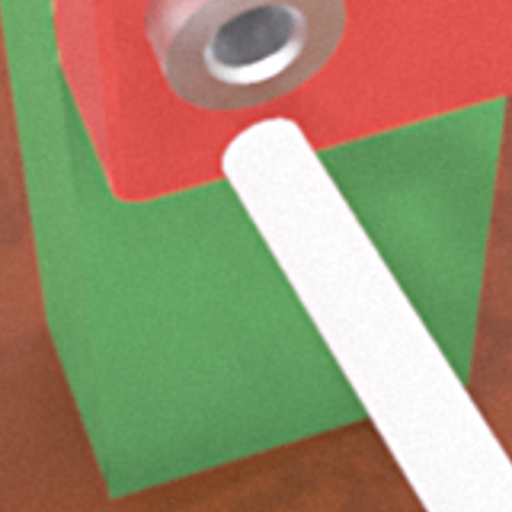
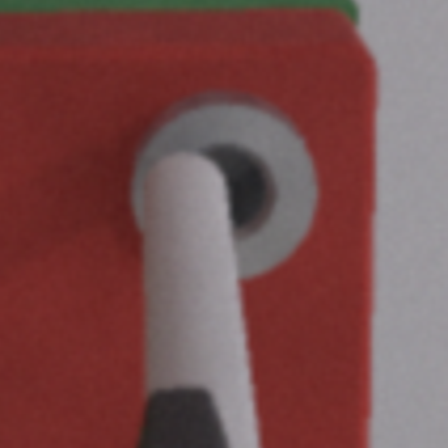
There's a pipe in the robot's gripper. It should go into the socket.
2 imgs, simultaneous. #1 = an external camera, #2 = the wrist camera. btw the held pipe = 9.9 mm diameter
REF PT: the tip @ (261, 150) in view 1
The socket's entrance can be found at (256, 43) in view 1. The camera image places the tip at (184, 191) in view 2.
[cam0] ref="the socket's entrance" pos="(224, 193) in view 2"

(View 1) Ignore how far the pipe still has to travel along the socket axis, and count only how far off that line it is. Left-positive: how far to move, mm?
-5 mm
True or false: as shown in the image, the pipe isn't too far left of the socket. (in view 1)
False
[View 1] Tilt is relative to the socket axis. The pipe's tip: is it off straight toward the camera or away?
Toward, by 1.7°.
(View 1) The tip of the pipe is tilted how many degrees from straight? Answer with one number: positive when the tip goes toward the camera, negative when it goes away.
+1.7°
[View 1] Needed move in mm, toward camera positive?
4 mm
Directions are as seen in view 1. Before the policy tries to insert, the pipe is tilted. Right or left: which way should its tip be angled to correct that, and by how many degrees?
Right, 5.5 degrees
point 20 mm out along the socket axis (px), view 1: (316, 166)
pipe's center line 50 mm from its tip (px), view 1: (466, 483)
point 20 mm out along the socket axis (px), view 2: (233, 241)
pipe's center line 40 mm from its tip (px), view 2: (194, 339)
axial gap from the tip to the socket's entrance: 11 mm
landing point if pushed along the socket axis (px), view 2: (181, 166)
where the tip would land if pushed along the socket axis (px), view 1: (229, 81)
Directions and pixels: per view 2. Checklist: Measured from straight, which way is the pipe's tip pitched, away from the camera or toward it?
The tip is pitched 5.6° toward the camera.
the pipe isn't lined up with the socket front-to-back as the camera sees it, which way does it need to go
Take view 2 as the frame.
back, away from the camera
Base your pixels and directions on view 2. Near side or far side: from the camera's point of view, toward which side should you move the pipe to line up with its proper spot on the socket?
Far side
